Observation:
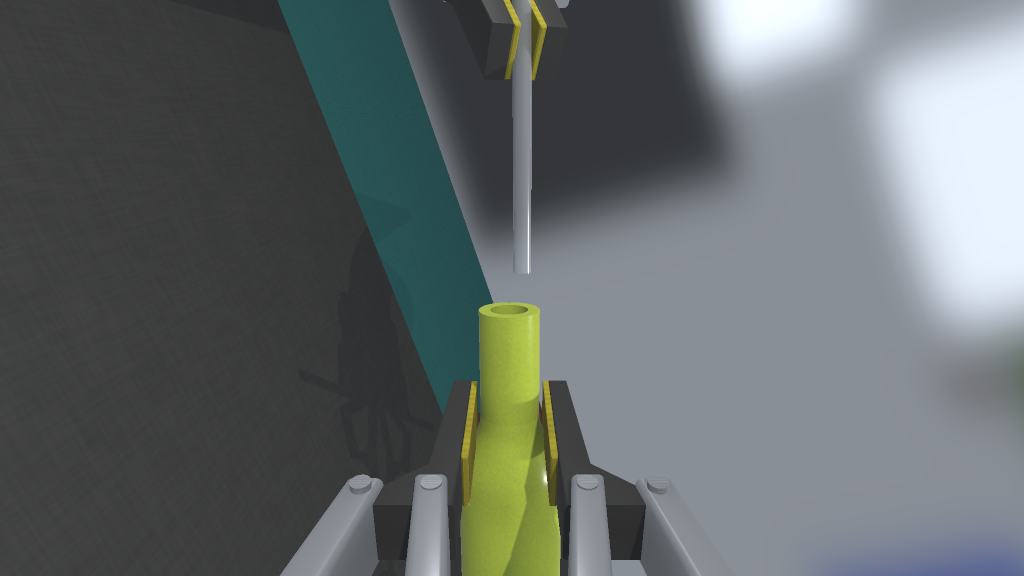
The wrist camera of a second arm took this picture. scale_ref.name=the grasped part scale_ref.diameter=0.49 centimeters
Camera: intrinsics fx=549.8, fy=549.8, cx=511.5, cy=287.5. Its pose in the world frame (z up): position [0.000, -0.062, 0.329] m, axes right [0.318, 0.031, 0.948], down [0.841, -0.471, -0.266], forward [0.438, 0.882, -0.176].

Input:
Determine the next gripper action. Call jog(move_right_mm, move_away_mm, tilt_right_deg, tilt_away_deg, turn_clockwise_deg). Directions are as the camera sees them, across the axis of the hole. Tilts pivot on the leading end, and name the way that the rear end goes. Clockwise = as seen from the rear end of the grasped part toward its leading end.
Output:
jog(-3.6, -0.4, 0, 0, 0)
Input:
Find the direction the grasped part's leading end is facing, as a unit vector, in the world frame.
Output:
[0.92, -0.27, -0.29]
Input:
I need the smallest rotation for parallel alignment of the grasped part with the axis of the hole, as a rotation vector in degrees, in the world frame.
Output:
[0, 0, 0]
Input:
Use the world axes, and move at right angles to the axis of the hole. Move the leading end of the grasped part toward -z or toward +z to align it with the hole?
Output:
-z
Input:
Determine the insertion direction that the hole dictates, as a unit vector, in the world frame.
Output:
[0.92, -0.27, -0.29]
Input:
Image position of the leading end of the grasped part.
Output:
(522,272)
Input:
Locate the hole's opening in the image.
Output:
(509,309)
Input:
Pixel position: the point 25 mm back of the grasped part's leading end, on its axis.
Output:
(522,179)
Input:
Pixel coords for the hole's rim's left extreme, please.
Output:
(490,309)
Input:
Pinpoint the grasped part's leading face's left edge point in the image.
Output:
(513,272)
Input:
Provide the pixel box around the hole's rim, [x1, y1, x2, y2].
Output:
[490, 304, 528, 314]
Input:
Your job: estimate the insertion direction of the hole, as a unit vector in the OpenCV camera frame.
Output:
[0.00, 0.98, 0.22]
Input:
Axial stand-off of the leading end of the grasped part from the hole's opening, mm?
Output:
10.5 mm
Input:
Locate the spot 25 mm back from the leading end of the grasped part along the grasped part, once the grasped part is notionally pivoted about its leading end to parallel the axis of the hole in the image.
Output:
(522,179)
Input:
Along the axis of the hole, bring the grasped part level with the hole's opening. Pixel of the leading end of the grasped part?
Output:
(522,309)
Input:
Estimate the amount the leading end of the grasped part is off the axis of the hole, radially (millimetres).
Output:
3.7
